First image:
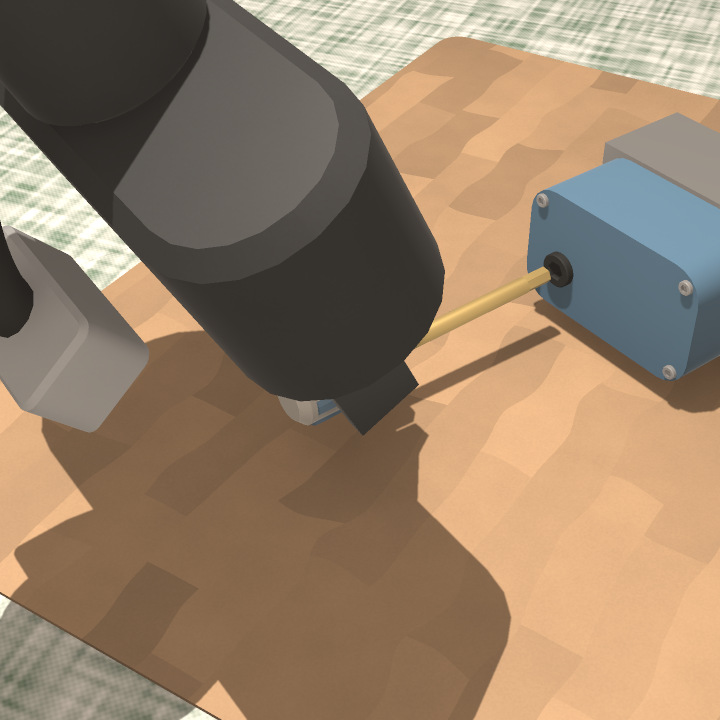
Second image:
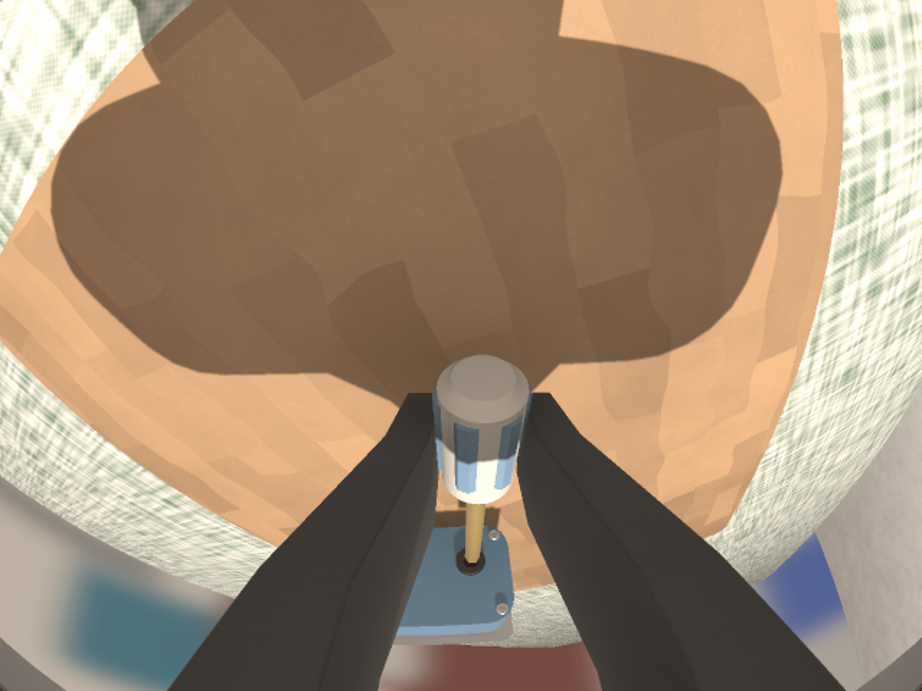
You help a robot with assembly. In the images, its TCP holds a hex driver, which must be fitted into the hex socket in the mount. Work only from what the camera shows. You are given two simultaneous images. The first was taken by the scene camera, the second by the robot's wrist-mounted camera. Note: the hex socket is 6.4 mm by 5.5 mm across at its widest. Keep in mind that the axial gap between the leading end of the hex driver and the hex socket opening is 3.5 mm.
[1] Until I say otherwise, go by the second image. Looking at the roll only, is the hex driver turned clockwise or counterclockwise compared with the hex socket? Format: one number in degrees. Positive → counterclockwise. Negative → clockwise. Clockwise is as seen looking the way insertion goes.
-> -3

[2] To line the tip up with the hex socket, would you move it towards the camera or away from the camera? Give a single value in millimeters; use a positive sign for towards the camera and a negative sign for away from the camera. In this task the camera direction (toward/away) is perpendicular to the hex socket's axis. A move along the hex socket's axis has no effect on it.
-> 0

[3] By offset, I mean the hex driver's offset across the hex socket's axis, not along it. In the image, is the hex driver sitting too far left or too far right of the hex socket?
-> Right

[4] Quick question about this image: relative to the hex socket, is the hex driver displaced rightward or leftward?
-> It's displaced rightward.

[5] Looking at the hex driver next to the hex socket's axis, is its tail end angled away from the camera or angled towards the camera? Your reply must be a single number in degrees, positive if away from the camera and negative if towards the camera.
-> 3

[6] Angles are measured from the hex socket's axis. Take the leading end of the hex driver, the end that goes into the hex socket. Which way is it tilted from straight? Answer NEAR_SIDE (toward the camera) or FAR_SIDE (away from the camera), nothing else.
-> NEAR_SIDE
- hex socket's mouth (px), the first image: [555, 271]
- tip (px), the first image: [546, 274]
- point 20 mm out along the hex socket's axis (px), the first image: [511, 291]
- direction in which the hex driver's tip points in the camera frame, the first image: [0.82, -0.40, 0.41]
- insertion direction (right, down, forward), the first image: [0.81, -0.38, 0.45]
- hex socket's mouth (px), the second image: [470, 560]
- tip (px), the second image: [472, 557]
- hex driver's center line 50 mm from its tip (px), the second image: [475, 503]
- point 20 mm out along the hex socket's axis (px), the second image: [470, 545]
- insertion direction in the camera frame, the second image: [0.02, 0.73, 0.68]
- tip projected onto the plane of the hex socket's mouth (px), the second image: [472, 559]
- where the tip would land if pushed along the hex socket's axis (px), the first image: [553, 270]
